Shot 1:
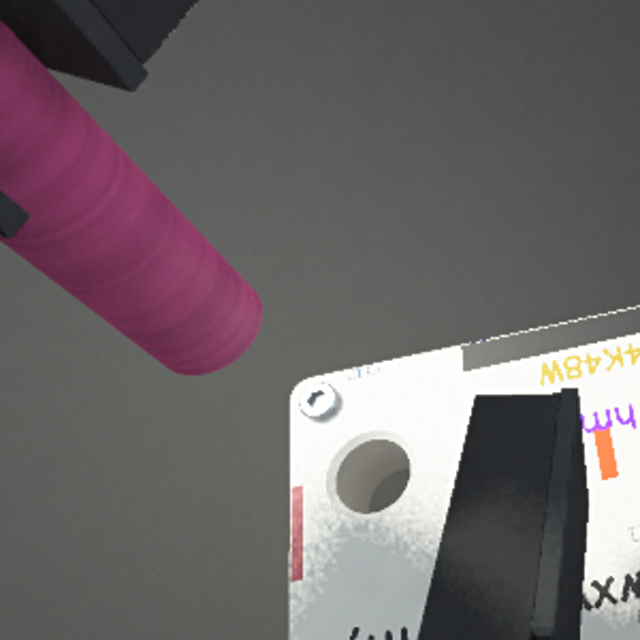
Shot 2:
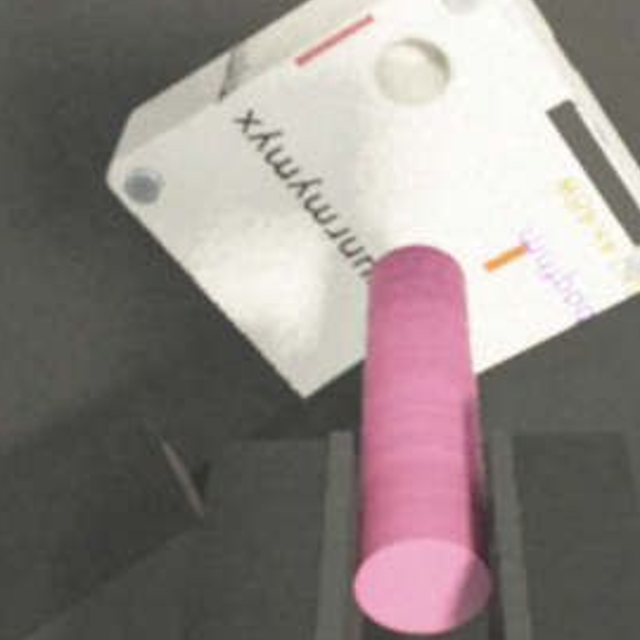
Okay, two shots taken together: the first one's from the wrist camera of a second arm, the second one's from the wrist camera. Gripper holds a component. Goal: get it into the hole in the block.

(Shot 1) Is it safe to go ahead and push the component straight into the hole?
Yes. It's lined up and straight, so push it straight in.
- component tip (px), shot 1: (208, 325)
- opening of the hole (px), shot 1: (371, 473)
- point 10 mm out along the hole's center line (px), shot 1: (350, 454)
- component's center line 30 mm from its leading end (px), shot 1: (45, 177)
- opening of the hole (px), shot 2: (412, 77)
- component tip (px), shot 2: (417, 284)
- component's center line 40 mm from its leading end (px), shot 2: (422, 531)
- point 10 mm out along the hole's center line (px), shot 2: (413, 105)
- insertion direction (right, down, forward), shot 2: [-0.03, -0.53, 0.85]
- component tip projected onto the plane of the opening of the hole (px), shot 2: (412, 76)
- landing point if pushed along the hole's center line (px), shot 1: (370, 473)
